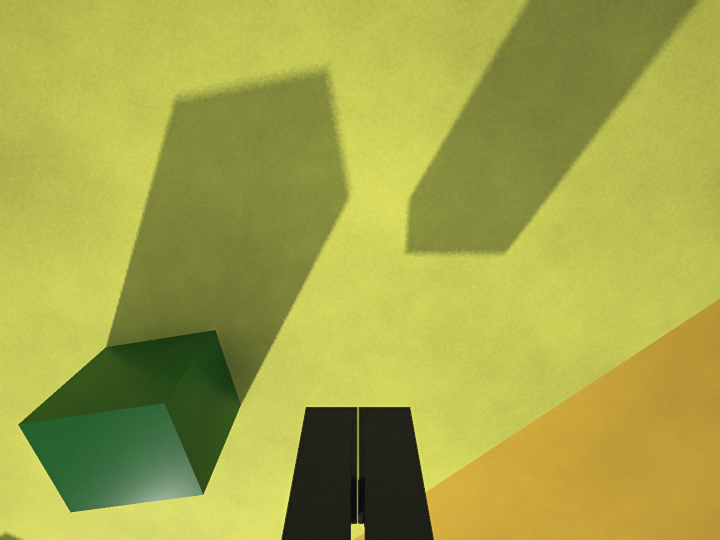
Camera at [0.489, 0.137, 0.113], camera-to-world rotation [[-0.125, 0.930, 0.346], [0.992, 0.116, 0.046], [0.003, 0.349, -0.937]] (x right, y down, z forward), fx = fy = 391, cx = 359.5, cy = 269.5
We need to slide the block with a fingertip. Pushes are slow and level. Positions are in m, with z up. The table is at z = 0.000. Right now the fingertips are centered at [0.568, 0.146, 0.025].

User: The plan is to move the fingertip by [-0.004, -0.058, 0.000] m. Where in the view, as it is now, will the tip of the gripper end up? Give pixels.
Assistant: [148, 394]

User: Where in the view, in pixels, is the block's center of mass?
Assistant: [149, 413]

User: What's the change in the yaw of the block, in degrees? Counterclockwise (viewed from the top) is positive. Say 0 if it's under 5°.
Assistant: 17

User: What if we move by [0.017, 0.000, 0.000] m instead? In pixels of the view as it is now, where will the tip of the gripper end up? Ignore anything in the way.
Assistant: [350, 473]

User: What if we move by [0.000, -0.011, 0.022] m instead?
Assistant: [310, 492]

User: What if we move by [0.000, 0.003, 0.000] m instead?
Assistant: [368, 428]

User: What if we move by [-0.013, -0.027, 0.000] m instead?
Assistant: [264, 379]

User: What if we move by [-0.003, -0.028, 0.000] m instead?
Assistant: [257, 409]

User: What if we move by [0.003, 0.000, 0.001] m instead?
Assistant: [356, 439]
